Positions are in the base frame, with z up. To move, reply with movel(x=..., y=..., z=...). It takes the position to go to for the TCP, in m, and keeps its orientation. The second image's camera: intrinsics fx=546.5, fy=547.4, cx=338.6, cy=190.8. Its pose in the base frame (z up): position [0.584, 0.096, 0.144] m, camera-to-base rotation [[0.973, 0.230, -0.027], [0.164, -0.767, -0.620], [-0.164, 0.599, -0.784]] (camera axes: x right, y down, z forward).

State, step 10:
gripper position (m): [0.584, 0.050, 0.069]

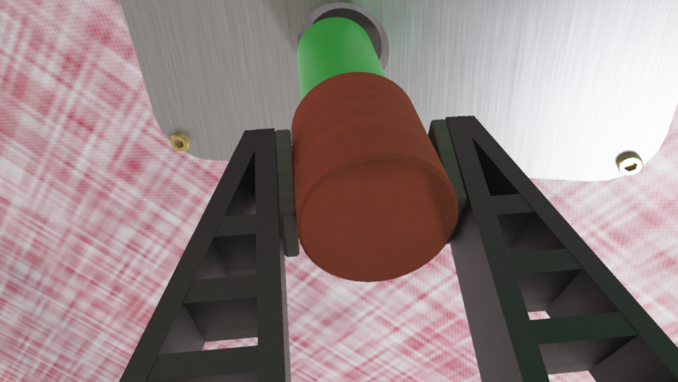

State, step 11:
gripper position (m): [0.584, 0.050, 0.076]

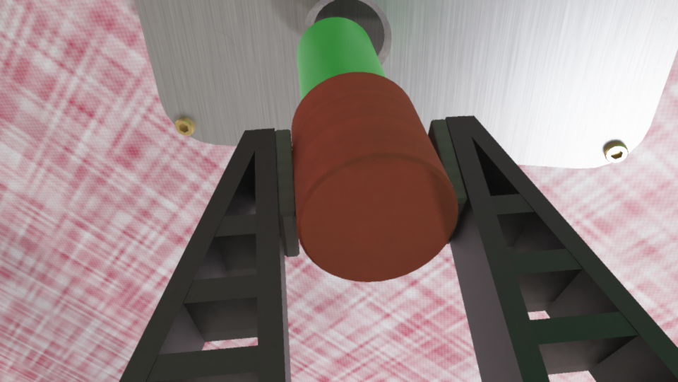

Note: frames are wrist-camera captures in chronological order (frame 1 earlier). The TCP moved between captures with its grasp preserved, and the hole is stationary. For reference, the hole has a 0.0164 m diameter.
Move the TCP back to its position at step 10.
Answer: movel(x=0.584, y=0.050, z=0.069)
